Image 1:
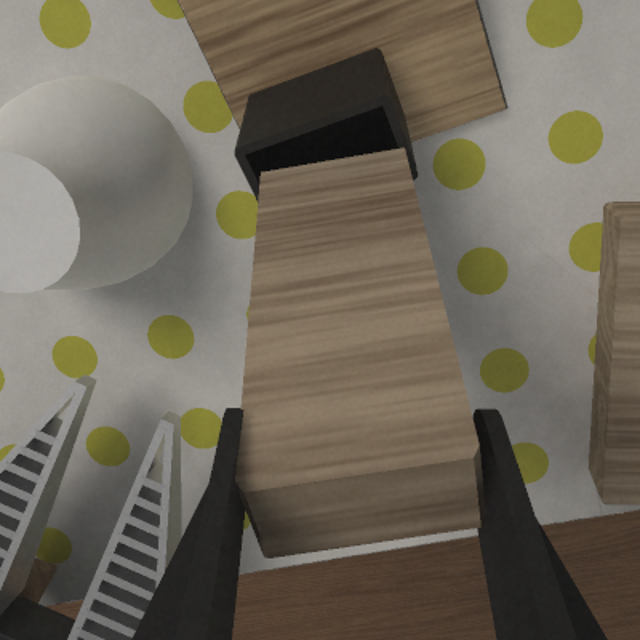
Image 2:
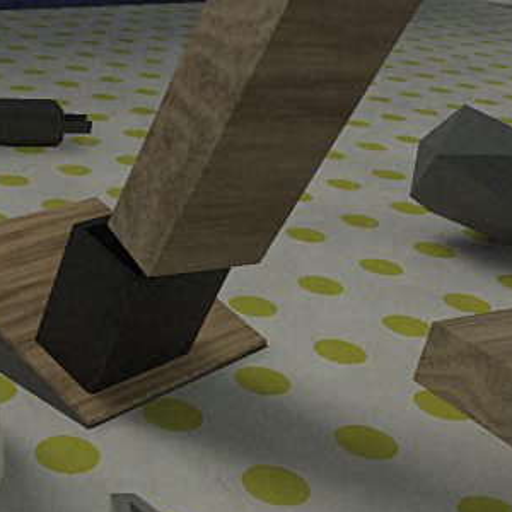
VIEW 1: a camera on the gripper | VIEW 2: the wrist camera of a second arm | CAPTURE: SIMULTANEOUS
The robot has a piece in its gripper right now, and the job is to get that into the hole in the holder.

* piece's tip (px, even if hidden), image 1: (338, 190)
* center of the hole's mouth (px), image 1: (327, 164)
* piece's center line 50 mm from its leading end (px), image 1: (349, 313)
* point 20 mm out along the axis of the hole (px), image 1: (326, 200)
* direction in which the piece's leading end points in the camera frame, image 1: [-0.05, -0.55, 0.83]
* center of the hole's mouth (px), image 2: (159, 236)
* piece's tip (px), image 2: (182, 248)
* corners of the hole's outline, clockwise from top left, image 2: (83, 228), (179, 202), (232, 243), (136, 275)
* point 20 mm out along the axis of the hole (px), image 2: (187, 169)
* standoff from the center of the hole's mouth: 1.4 mm
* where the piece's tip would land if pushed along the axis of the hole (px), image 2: (180, 252)
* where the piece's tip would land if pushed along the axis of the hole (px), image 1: (338, 187)

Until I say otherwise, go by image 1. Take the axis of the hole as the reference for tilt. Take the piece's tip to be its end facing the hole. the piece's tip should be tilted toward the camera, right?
no

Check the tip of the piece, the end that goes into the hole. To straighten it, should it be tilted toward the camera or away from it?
Away from it

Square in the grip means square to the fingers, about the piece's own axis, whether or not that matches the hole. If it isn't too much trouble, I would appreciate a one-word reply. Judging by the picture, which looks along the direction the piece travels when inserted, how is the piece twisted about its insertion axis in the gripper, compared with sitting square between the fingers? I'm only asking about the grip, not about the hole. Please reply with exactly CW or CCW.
CCW

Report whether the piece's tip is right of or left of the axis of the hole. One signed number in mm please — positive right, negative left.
3.0

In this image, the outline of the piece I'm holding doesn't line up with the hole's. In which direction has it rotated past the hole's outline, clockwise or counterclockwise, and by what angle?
Clockwise, 11.0°.

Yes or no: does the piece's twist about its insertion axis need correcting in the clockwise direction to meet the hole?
No

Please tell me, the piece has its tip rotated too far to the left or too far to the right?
Too far to the left.

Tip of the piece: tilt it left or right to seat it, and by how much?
Right by 2.0°

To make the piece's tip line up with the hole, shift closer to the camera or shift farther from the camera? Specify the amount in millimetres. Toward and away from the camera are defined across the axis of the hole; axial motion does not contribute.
closer, 7.0 mm

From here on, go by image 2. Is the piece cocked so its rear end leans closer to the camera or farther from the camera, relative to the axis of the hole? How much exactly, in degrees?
closer, 1.2 deg

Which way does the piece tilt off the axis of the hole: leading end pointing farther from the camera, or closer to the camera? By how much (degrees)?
farther, 1.2 deg
